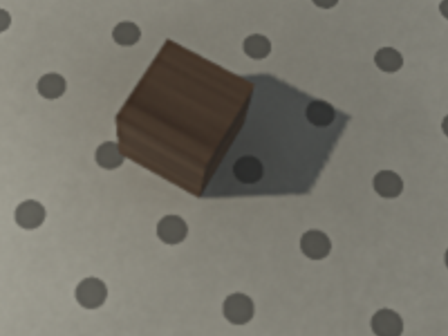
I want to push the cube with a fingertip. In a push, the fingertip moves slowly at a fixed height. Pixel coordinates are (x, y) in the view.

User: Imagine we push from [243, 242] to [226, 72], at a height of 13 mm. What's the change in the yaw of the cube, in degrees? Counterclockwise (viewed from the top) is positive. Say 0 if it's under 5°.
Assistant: 48
